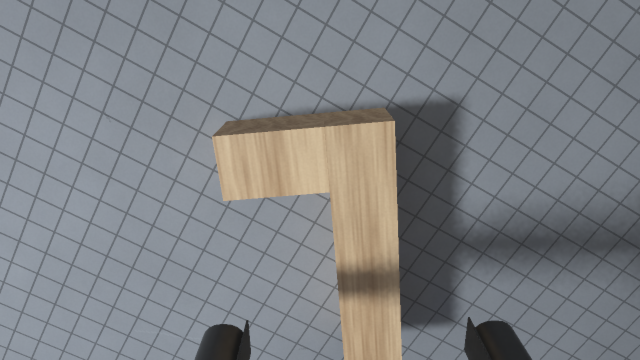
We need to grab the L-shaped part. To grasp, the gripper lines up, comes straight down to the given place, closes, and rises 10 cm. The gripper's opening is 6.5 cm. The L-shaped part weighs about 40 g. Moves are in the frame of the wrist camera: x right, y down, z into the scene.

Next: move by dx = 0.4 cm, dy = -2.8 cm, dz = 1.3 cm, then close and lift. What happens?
The fingers miss it, and close on air.

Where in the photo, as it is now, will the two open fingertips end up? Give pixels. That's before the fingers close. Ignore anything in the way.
(267, 236) and (463, 233)

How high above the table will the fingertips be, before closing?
2.7 cm

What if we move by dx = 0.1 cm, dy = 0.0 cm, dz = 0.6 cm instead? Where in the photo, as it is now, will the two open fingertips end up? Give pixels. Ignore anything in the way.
(255, 329) and (462, 326)

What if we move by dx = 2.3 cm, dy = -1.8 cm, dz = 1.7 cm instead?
(324, 266) and (514, 263)

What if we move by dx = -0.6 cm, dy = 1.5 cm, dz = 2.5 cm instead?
(245, 354) and (427, 351)
